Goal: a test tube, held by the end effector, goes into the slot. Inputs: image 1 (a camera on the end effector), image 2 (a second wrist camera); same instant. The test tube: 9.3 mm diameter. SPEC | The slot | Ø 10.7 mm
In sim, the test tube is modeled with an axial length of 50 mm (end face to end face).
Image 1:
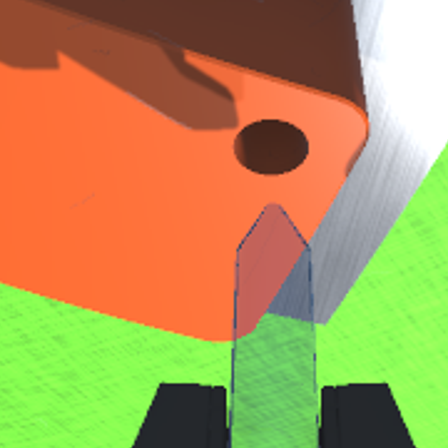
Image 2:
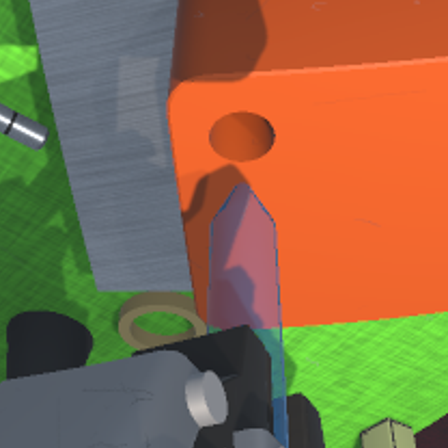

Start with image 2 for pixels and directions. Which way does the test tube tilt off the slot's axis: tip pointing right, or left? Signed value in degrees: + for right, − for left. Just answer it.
0
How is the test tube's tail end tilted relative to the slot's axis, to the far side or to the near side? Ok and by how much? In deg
0°
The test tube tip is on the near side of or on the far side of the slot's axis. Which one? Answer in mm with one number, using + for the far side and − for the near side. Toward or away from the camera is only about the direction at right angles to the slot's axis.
-0.3
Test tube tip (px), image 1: (273, 209)
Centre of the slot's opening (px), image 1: (271, 148)
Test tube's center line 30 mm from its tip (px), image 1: (273, 396)
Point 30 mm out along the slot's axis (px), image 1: (270, 311)
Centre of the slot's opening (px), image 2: (242, 137)
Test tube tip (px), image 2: (242, 188)
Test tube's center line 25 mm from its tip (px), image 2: (244, 320)
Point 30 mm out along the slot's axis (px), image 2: (245, 278)
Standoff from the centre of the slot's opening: 12.5 mm
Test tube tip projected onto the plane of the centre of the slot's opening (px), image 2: (241, 135)
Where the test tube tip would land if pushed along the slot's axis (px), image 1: (273, 148)
